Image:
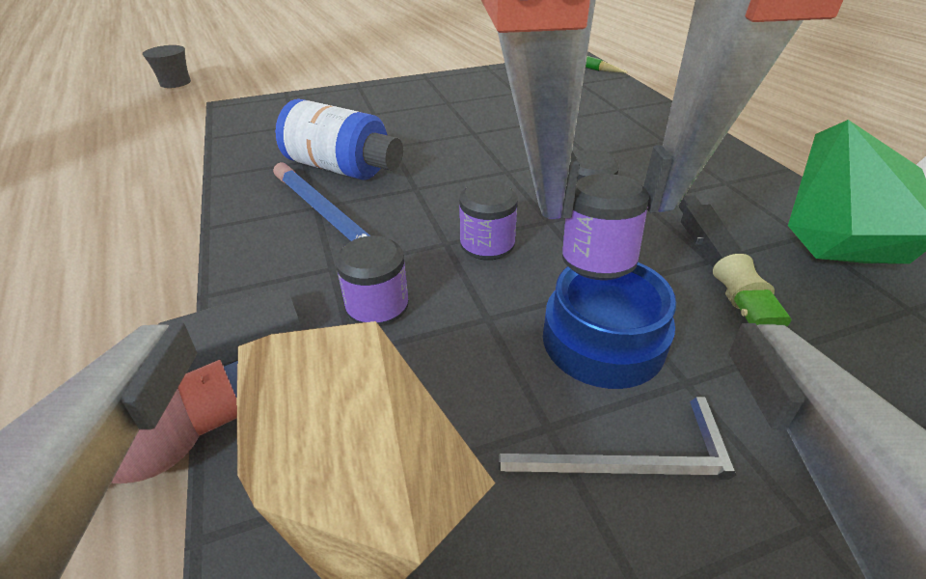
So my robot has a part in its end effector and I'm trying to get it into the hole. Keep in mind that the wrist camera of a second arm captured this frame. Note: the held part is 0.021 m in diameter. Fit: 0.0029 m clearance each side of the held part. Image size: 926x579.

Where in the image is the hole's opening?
(615, 291)
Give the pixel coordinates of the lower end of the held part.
(598, 264)
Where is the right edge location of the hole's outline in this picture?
(663, 301)
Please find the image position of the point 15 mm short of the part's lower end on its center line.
(604, 217)
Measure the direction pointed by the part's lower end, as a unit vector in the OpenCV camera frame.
[0.03, 0.83, 0.56]
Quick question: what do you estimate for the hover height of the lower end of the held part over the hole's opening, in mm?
5.9
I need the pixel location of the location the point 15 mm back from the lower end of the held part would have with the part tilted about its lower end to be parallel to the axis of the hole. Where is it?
(607, 220)
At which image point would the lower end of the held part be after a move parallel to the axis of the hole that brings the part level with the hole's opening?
(595, 279)
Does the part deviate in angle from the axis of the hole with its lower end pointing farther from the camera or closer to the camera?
Closer
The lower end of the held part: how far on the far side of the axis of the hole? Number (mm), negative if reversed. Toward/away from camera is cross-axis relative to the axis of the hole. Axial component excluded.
3.2
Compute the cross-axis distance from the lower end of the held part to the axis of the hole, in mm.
7.0
